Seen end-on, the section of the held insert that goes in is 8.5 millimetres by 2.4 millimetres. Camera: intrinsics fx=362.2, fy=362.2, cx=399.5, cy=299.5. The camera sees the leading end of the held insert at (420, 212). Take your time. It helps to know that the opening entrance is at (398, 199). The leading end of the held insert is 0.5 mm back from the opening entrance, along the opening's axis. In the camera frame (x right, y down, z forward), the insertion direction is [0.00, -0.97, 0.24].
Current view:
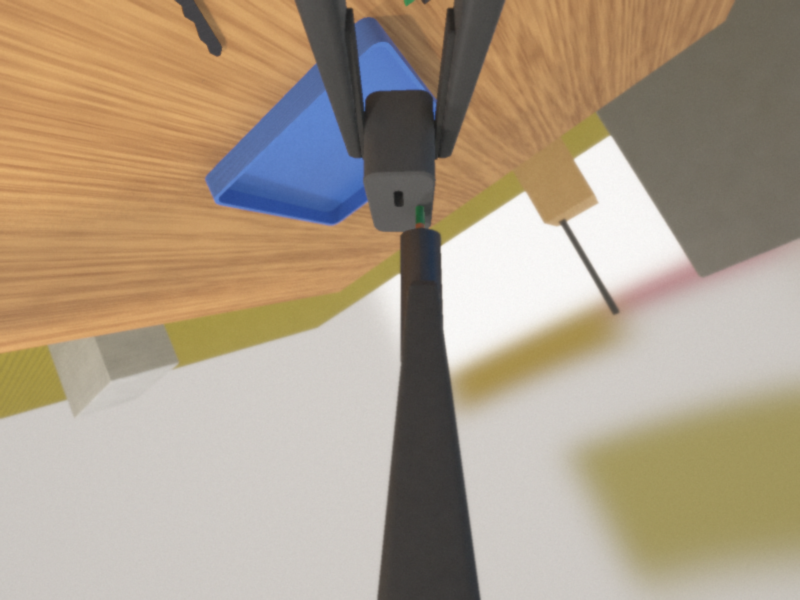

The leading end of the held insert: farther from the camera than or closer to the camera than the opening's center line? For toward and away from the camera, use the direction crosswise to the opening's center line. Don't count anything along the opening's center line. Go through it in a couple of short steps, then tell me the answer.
Leading end at (420, 212), opening at (398, 199)
Gap along the axis ≈ 0.5 mm
Pushed straight in, it lands at (420, 210)
Its miss has a component of 11.9 px farther from the camera
Scale that way ≈ 1.77 px/mm
Offset = 11.9 / 1.77 = 6.7 mm
Answer: farther
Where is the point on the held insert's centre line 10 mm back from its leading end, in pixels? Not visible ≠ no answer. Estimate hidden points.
(420, 245)
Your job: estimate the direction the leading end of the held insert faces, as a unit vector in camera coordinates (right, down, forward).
[0.00, -0.97, 0.24]
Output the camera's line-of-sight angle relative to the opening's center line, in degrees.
61
